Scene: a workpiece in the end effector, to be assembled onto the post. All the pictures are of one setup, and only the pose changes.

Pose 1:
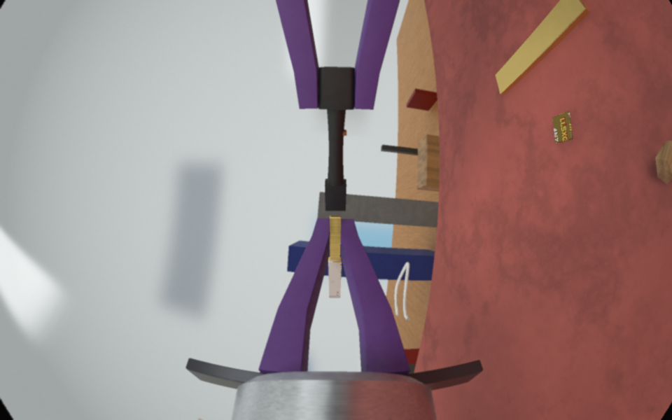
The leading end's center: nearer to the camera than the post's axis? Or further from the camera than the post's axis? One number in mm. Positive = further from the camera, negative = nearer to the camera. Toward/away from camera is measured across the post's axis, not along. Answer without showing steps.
0.0

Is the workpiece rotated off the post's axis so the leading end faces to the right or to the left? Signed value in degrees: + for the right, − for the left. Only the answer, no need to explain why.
0.0

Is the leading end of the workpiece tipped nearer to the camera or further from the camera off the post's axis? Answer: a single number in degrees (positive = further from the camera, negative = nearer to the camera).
0.0

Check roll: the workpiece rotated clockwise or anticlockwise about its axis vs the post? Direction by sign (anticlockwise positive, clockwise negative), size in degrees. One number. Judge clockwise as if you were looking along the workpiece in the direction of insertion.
0.0

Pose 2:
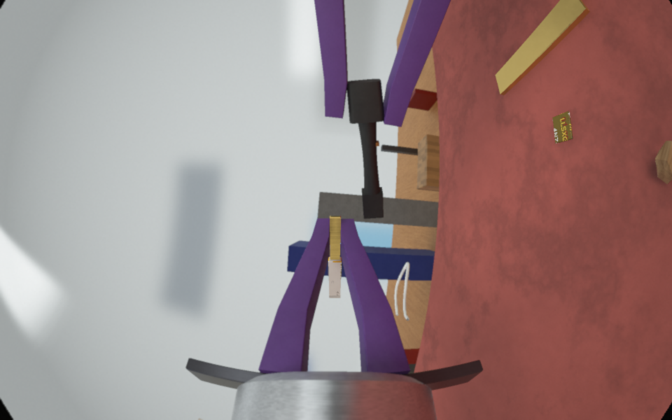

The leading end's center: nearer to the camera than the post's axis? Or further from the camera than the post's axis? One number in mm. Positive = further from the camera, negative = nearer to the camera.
2.6

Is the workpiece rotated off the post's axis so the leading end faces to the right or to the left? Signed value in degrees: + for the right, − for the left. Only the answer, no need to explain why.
8.0

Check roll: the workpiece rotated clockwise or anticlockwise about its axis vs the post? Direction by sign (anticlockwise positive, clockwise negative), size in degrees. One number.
-3.9

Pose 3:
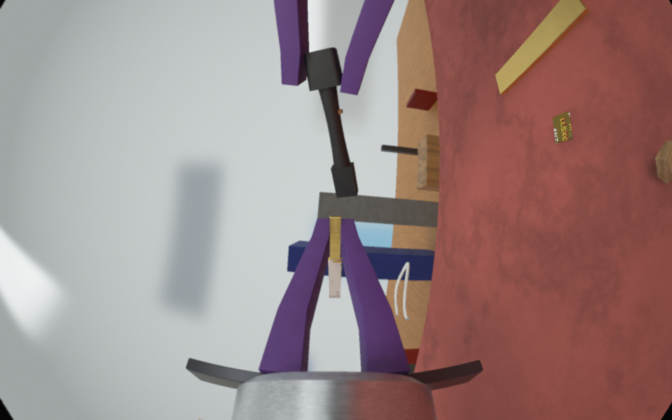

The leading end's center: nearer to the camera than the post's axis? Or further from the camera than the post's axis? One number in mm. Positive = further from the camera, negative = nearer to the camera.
-0.3

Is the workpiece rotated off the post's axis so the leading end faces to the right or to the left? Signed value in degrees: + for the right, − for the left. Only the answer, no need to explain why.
11.3

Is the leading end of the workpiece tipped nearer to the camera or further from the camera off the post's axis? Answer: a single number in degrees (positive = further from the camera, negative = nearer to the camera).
-8.4

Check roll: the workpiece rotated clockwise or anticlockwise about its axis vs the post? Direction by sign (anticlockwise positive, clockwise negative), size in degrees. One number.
-8.6

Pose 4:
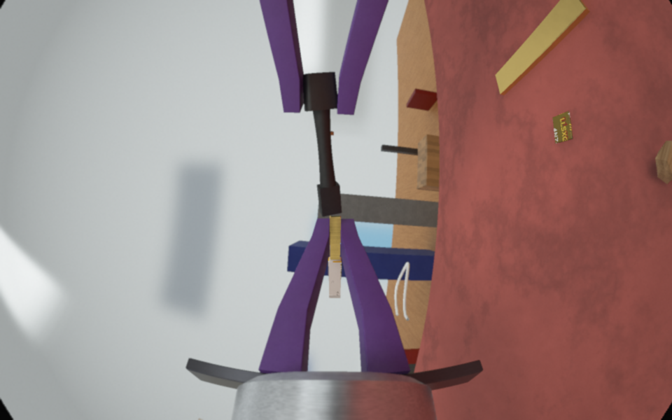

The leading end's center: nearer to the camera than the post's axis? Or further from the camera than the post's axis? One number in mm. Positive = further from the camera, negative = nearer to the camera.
-1.9

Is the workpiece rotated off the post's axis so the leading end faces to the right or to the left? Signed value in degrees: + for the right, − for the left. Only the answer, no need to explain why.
4.6

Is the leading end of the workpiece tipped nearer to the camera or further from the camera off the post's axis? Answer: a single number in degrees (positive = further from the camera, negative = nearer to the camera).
-11.4

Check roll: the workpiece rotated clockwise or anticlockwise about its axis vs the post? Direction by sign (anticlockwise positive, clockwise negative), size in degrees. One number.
16.7
